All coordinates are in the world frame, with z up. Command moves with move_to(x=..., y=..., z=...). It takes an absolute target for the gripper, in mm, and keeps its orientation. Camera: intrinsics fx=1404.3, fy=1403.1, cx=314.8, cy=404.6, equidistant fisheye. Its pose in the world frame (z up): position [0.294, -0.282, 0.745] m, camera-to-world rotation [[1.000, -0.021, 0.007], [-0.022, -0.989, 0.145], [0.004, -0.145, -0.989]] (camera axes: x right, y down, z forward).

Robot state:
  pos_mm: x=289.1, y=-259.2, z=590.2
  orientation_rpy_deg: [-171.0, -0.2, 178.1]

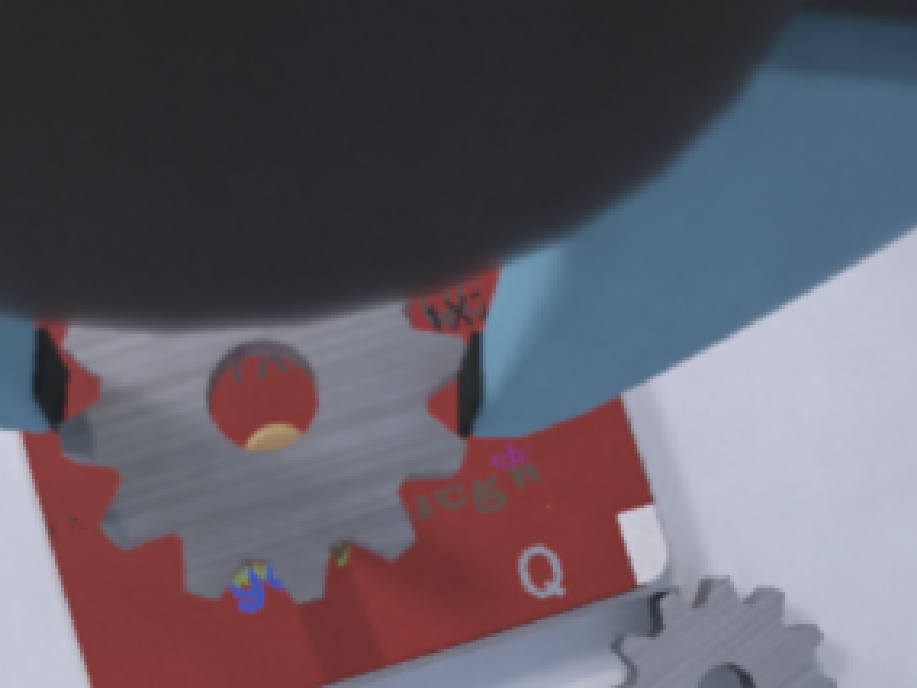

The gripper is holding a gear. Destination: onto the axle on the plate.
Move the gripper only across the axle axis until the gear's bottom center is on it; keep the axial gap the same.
move_to(x=289.4, y=-258.9, z=590.2)

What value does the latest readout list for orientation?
[-171.0, -0.2, 178.1]
